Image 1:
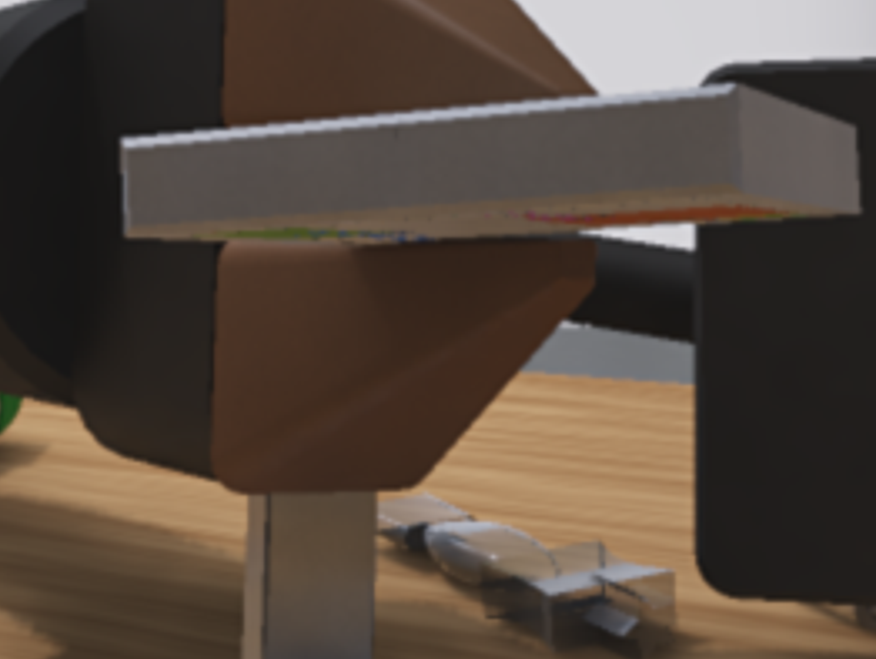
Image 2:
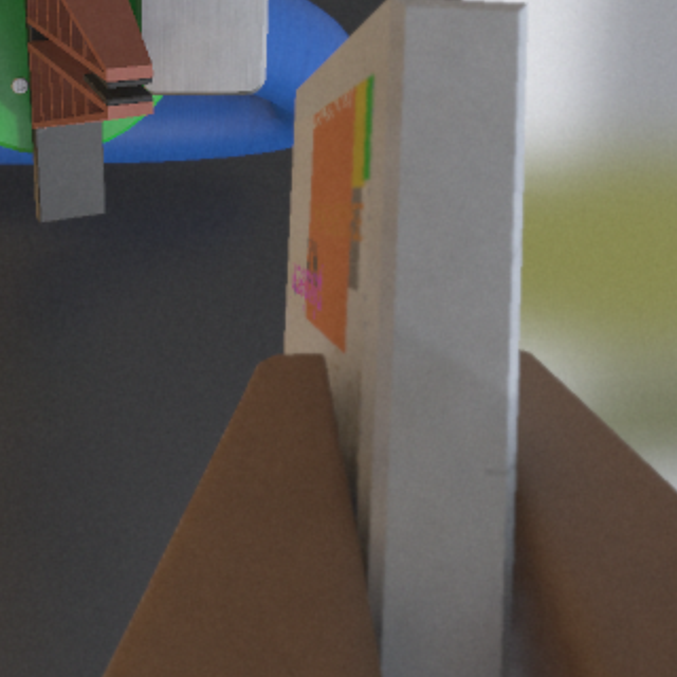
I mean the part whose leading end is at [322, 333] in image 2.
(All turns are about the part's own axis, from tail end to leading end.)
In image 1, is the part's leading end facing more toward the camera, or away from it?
toward
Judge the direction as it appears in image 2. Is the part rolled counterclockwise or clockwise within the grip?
clockwise
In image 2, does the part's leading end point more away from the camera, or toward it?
away
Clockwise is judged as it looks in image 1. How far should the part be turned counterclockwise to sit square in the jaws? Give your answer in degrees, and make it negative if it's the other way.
-5
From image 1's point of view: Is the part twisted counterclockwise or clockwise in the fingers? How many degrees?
counterclockwise, 5 degrees
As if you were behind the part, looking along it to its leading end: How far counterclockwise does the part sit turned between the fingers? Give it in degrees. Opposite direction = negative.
-5
